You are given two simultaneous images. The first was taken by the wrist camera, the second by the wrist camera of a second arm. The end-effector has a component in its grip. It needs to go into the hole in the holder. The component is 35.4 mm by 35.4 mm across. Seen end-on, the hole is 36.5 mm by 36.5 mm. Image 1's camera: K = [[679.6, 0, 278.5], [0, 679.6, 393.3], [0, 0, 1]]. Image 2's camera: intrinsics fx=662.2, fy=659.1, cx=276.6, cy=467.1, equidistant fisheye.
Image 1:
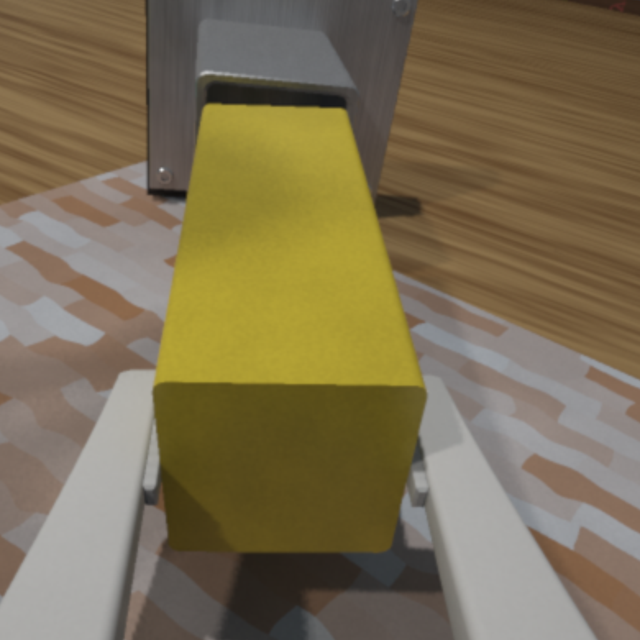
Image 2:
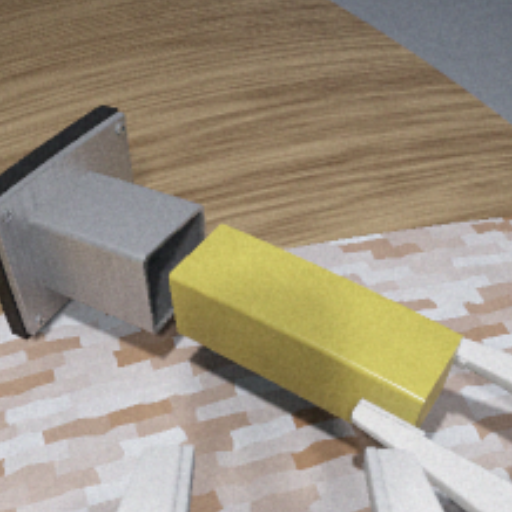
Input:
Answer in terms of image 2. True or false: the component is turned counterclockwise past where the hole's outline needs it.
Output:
True

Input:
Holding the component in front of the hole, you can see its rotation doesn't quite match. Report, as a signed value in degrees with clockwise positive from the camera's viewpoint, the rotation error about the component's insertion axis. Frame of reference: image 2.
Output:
-4 degrees

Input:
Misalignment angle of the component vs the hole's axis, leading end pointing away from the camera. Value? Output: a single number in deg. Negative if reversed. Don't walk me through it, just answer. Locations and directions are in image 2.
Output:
1

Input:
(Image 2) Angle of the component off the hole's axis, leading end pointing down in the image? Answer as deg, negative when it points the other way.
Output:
-3
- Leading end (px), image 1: (273, 177)
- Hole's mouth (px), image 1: (271, 161)
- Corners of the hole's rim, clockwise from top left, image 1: (206, 83), (349, 97), (327, 228), (200, 219)
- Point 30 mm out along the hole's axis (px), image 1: (280, 209)
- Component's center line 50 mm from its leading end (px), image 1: (277, 279)
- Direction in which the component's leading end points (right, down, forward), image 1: [-0.02, -0.66, 0.75]
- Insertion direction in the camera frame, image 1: [-0.08, -0.64, 0.77]
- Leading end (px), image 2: (200, 278)
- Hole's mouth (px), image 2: (178, 269)
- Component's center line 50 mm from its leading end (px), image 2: (307, 330)
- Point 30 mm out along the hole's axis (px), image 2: (241, 294)
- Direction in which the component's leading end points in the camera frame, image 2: [-0.84, -0.48, 0.23]
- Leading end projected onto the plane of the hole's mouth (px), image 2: (178, 270)
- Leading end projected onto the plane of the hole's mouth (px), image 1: (270, 161)
